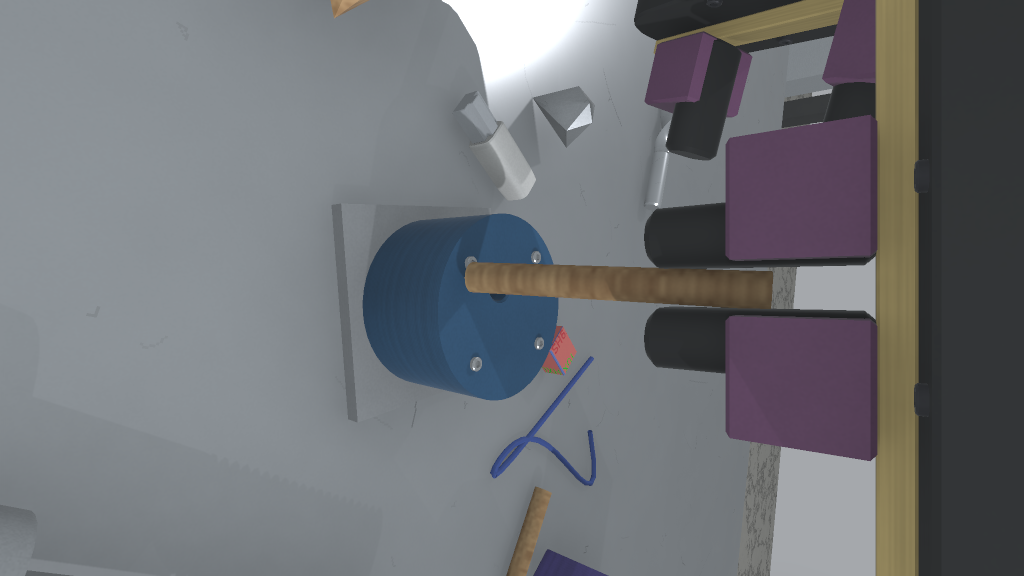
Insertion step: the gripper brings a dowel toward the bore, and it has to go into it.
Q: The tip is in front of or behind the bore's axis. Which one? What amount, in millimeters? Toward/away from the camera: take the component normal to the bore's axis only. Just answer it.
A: 16.1 mm in front
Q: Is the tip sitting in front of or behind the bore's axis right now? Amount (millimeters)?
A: 16.1 mm in front
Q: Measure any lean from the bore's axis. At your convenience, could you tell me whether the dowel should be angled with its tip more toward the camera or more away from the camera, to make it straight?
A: Away
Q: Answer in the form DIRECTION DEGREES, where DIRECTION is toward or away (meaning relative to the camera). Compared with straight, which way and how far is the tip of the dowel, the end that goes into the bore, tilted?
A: toward 14
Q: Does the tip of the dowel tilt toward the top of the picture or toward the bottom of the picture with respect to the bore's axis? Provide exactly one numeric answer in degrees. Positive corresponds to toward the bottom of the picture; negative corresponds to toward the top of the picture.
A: -1
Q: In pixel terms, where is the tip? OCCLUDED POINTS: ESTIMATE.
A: [472, 277]
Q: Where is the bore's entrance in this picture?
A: [500, 285]
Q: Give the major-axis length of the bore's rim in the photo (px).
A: 31
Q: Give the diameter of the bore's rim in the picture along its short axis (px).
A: 20
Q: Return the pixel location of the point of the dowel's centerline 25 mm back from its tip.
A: [554, 280]
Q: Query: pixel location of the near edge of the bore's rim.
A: [490, 285]
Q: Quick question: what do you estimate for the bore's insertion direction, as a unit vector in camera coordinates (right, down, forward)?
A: [-0.78, -0.03, 0.63]
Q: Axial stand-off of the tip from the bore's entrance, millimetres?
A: 3.2 mm
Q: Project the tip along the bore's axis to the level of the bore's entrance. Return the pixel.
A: [464, 277]
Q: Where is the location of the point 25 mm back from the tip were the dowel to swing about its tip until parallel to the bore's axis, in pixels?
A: [544, 278]
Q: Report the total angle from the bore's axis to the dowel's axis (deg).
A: 14
